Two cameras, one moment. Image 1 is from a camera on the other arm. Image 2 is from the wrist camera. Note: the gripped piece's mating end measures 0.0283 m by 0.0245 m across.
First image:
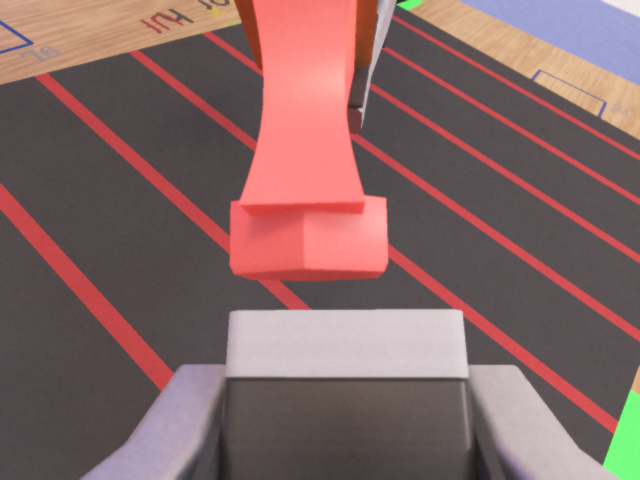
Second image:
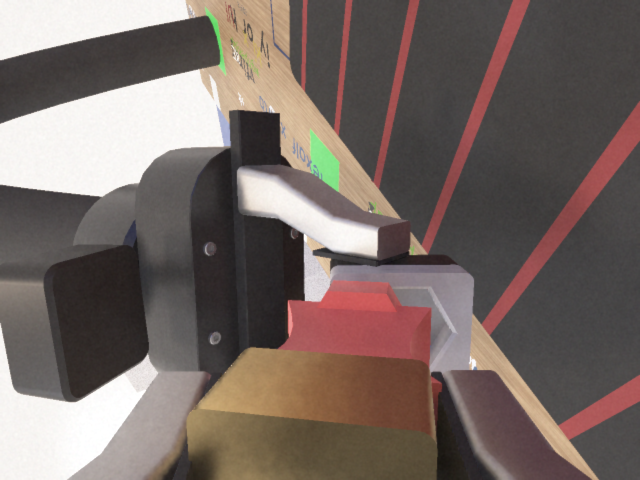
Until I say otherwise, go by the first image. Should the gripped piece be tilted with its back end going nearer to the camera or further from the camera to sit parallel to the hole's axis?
Further

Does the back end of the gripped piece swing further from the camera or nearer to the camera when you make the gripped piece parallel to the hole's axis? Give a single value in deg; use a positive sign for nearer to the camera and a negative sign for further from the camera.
-10

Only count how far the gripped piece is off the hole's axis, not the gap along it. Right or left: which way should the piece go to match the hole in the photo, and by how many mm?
Right, 6 mm

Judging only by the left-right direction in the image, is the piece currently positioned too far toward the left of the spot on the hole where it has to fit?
Yes

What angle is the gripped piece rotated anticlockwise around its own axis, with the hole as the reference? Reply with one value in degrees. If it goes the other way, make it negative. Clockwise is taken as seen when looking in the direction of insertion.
0

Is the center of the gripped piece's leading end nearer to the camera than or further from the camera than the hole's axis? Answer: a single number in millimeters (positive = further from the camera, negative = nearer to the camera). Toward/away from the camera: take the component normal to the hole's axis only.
-12

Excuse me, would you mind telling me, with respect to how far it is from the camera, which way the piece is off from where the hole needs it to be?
Too near the camera

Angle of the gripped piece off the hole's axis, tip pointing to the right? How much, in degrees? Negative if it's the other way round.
+1
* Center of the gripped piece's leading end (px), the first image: (311, 276)
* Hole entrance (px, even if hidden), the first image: (344, 329)
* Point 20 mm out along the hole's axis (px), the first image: (343, 229)
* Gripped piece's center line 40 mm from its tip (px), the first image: (309, 56)
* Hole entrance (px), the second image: (400, 333)
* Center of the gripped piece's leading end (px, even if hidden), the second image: (361, 324)
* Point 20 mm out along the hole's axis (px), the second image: (414, 365)
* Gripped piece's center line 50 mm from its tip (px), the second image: (328, 435)
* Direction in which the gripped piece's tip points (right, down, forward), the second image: [0.19, -0.17, 0.97]
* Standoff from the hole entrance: 7 mm
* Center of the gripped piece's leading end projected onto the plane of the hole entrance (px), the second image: (359, 315)
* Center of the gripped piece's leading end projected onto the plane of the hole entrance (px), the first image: (311, 319)

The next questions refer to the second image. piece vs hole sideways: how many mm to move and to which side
10 mm, right
